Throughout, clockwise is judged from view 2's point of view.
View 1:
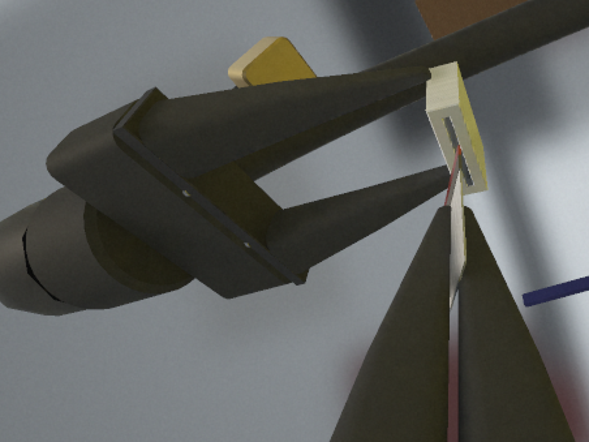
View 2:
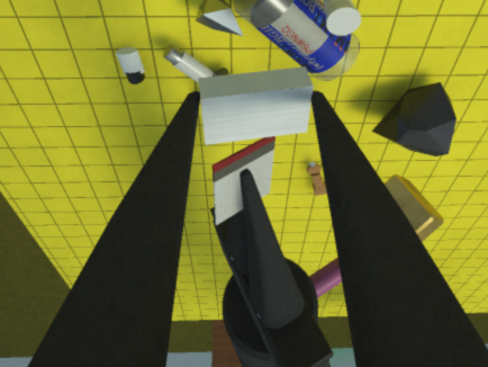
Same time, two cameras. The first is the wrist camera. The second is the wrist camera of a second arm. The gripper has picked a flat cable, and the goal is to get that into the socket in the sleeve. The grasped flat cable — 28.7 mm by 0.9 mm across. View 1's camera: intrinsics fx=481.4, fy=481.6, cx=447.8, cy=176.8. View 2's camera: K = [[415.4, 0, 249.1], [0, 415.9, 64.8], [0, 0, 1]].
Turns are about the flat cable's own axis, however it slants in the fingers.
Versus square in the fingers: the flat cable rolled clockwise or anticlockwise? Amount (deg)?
8° anticlockwise
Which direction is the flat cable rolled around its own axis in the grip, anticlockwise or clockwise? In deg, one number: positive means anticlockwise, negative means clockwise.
+8
